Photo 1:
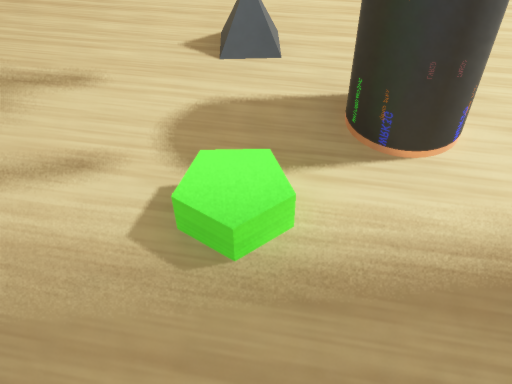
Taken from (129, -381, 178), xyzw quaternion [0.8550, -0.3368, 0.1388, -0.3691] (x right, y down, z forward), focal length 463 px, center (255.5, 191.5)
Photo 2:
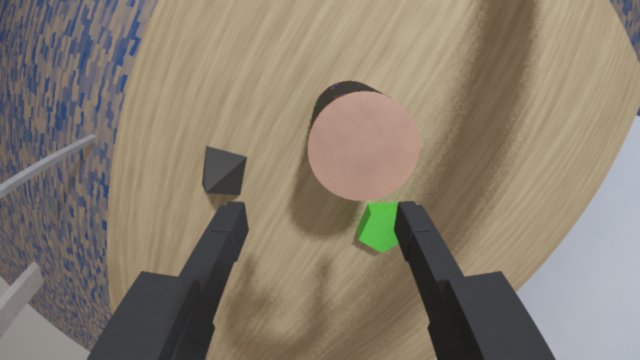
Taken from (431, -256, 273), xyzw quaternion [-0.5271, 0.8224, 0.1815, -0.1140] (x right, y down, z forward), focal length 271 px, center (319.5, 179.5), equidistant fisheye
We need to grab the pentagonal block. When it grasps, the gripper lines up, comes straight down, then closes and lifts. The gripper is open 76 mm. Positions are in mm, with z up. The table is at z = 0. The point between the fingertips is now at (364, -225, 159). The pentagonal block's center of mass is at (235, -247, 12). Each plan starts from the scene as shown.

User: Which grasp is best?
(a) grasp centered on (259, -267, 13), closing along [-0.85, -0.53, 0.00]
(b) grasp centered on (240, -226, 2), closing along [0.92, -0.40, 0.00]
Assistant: (b)
